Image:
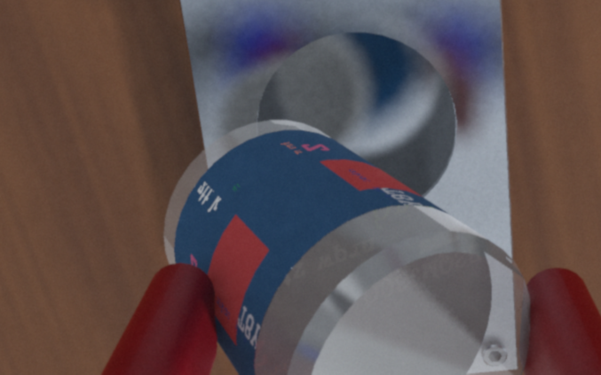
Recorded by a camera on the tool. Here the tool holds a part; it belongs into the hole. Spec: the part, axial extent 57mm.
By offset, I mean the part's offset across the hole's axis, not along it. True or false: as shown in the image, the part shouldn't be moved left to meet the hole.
True

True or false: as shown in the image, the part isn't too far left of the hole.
False

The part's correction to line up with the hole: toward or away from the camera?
Toward

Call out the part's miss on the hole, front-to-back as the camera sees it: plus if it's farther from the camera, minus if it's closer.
+12.9 mm

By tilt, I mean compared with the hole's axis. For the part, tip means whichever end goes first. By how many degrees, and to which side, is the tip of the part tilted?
28° to the left
